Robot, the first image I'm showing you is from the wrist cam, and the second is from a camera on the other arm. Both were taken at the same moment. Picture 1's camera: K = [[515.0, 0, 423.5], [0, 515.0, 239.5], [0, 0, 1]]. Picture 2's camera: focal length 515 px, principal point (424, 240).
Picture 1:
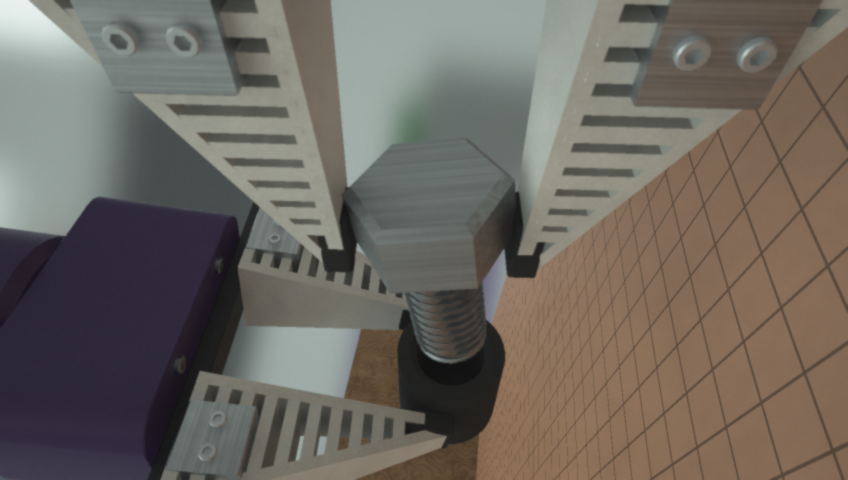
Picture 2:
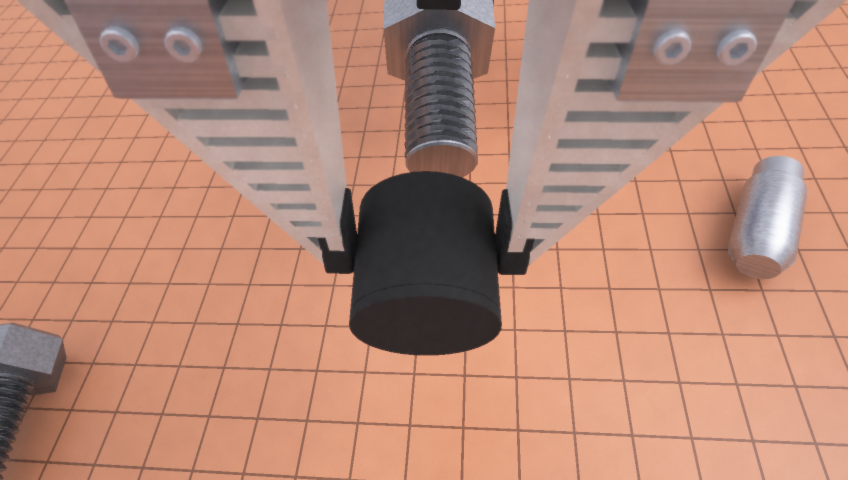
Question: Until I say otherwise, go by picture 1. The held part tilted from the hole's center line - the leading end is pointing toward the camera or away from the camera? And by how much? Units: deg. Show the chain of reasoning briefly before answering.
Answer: Leading end at (451, 333)
50 mm back along its center line: (428, 199)
If it were straight, that would be at (463, 201)
The difference has a component of 0.8 px away from the camera
At about 3.23 px/mm, that's 0.8 / 3.23 = 0.2 mm
Its back end leans asin(0.2 / 50) = 0° that way
=> 0°

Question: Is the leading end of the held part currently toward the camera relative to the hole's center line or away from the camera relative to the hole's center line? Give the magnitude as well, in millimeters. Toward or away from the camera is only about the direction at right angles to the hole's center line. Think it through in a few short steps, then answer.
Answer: Picture 1: leading end at (451, 333), hole at (451, 350)
Picture 2: leading end at (441, 164), hole at (426, 213)
Let g be the gap along the axis, d the offset away from picture 1's camera, and s the offset to the right in picture 1
s ≈ -0.3 mm
In picture 1 it looks 4.6 mm out along the axis: 0.52 g + 0.85 d = 4.6
In picture 2 it looks 13.1 mm out along the axis: 0.82 g - 0.05 d - 0.57 s = 13.1
Solving: g = 15.5 mm, d = -4.1 mm
=> Toward, 4.1 mm

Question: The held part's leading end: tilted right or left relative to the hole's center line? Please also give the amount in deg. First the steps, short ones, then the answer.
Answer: Leading end at (451, 333)
50 mm back along its center line: (428, 199)
If it were straight, that would be at (463, 201)
The difference has a component of 35.2 px left
At about 4.78 px/mm, that's 35.2 / 4.78 = 7.4 mm
Its back end leans asin(7.4 / 50) = 9° that way, so its leading end points right
=> Right, 9°
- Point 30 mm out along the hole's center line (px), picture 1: (456, 290)
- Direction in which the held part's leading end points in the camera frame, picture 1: [0.13, 0.69, 0.71]
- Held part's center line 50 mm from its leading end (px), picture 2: (437, 24)
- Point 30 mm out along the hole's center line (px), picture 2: (426, 126)
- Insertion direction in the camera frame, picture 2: [-0.01, 0.84, -0.53]
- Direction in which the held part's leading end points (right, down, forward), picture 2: [0.01, 0.91, -0.41]
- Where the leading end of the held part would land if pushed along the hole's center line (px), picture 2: (442, 212)
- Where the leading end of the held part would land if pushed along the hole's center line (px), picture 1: (449, 362)
